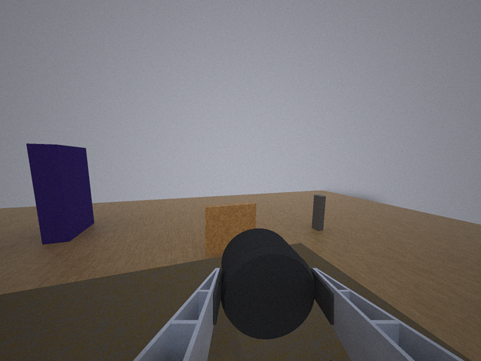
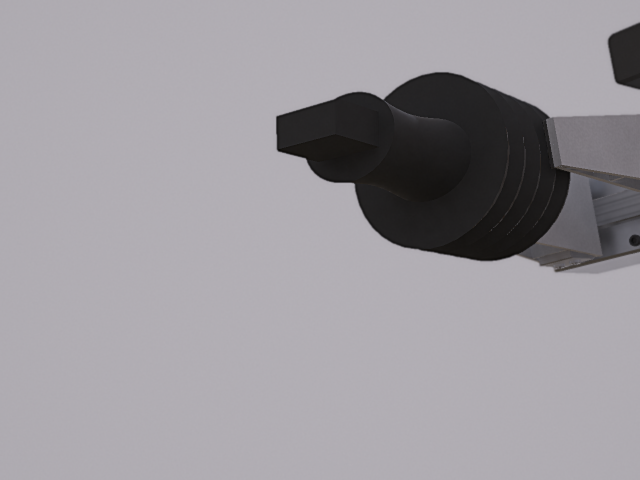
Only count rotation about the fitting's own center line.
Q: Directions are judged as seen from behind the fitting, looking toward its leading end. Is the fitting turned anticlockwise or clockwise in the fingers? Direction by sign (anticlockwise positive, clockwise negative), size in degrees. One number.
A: 5

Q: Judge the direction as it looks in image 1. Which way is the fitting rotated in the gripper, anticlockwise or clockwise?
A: anticlockwise
